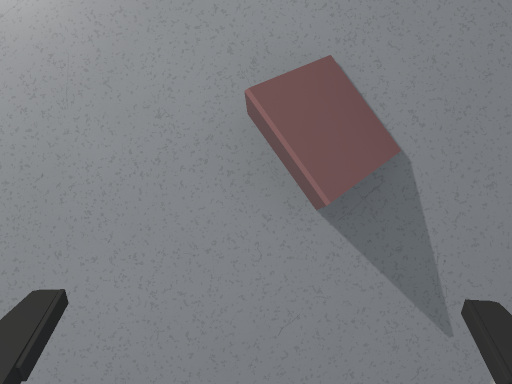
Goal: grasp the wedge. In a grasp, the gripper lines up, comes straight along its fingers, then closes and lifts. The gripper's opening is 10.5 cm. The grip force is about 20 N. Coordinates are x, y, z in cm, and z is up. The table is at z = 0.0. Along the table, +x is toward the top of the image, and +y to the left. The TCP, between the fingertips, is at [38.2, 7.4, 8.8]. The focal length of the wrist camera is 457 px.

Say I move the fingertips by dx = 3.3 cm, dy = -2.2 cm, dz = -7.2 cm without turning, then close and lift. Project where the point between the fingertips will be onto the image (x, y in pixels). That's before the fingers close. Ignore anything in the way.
[313, 196]

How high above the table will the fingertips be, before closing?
1.6 cm

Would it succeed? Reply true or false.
false

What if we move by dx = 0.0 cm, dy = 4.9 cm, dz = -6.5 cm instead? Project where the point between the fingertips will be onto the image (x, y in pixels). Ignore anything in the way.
[145, 276]

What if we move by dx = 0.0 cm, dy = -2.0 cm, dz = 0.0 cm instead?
[338, 300]
